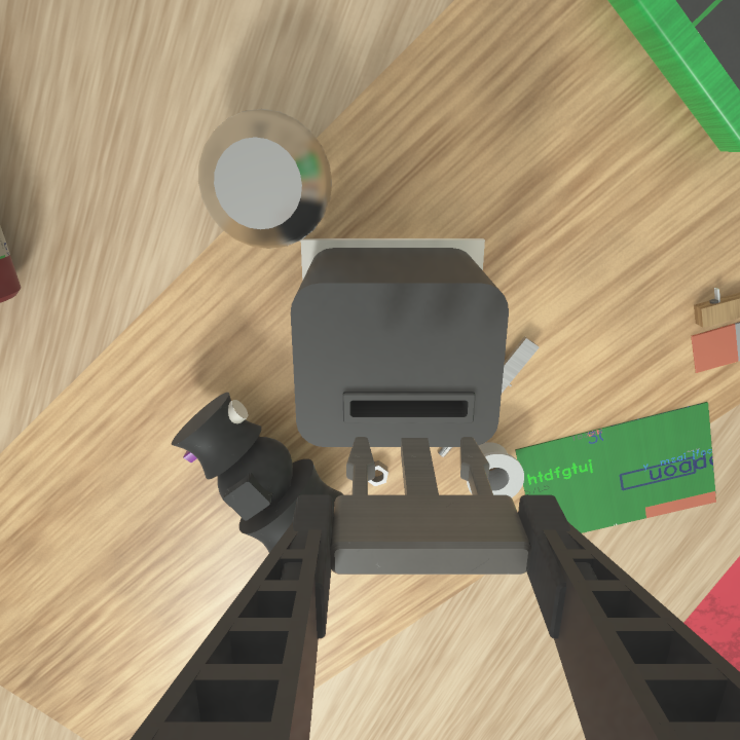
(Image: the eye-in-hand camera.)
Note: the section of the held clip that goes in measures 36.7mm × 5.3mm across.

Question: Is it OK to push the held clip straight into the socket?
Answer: Yes. It's lined up and straight, so push it straight in.
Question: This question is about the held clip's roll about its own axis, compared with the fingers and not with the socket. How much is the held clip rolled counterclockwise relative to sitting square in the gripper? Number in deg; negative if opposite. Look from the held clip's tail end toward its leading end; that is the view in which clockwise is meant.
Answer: 0
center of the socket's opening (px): [408, 408]
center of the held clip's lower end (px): [414, 445]
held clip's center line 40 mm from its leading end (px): [427, 537]
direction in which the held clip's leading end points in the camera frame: [0.00, -0.37, 0.93]
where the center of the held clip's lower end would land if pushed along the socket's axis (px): [408, 408]
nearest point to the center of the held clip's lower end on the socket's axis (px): [414, 445]
